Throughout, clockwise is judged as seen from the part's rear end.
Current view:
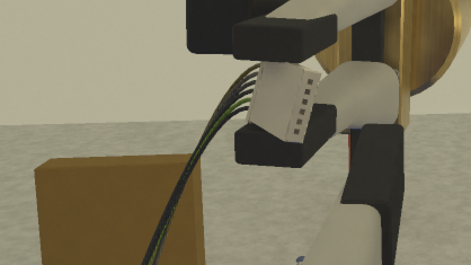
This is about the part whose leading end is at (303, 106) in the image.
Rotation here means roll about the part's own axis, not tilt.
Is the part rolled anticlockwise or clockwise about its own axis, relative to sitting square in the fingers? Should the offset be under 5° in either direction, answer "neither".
anticlockwise
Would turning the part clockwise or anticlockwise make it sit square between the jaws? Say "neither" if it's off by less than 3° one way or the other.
clockwise
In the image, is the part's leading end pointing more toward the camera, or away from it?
toward
